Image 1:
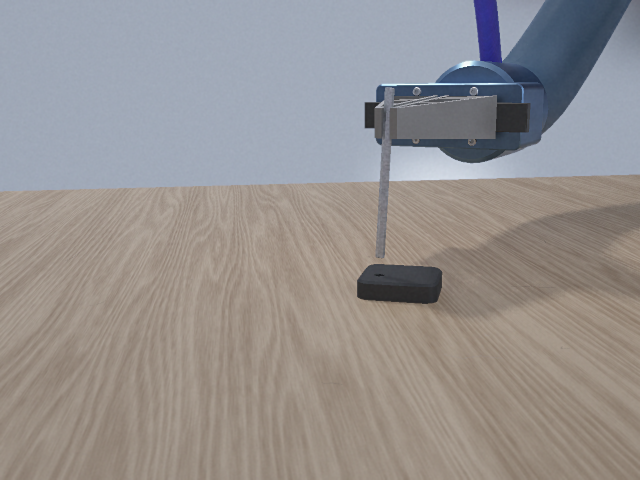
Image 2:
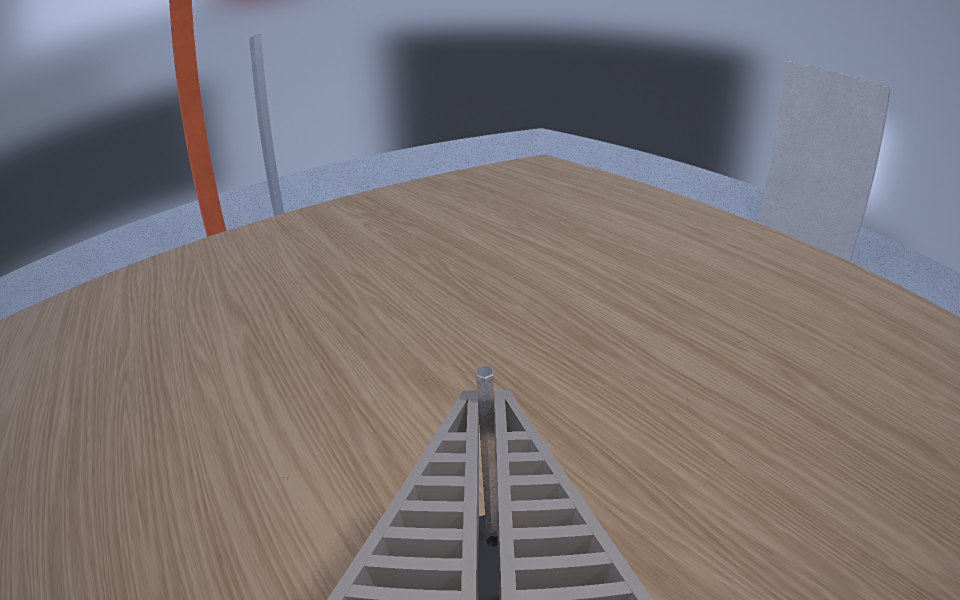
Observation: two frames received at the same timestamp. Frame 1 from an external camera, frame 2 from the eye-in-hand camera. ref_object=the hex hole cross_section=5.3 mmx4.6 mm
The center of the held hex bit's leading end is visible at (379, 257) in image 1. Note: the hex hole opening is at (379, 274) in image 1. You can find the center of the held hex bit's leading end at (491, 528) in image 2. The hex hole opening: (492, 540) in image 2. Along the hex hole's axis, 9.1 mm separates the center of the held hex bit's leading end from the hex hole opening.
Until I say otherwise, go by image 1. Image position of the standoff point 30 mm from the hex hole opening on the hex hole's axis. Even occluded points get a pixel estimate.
(379, 215)
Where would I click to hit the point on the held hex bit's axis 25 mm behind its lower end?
(382, 207)
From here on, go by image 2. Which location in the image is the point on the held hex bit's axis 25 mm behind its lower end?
(490, 495)
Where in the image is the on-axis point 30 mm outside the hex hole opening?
(492, 499)
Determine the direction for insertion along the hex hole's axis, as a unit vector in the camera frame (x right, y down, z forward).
[0.01, 0.85, 0.52]
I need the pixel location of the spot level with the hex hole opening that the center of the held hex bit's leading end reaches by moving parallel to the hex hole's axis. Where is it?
(491, 539)
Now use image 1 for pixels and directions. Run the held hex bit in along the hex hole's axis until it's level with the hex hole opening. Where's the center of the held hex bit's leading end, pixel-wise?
(379, 275)
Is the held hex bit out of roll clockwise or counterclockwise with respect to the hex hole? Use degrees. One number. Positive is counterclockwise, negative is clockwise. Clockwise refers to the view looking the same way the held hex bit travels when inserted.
-17
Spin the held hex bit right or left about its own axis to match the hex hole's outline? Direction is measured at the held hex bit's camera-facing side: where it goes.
right
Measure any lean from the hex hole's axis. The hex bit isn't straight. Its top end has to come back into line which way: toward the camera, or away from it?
toward
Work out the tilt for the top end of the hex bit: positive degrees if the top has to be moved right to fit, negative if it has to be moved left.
-3°
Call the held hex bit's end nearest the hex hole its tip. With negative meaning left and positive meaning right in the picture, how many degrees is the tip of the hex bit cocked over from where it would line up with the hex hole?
-3°
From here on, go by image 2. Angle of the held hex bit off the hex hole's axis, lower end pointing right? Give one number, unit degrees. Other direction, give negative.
+1
